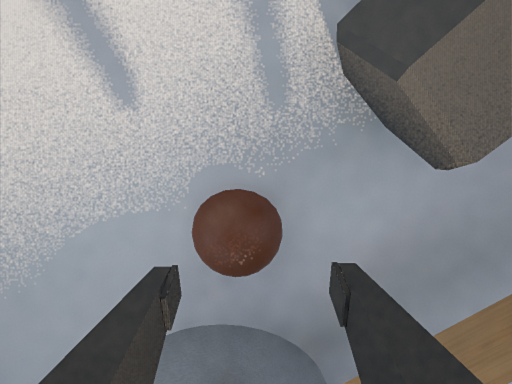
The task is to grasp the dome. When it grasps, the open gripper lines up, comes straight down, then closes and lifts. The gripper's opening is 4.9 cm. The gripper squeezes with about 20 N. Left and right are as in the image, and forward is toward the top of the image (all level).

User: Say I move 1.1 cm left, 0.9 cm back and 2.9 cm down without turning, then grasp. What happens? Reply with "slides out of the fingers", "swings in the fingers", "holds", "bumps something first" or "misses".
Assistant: slides out of the fingers
